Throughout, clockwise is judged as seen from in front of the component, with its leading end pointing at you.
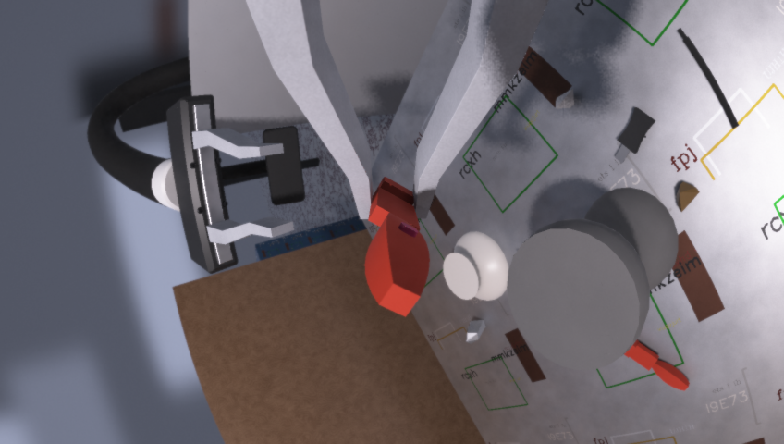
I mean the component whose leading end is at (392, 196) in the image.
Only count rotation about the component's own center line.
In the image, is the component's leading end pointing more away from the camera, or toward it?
Away

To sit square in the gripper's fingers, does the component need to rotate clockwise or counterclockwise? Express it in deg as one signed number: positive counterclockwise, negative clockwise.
-30
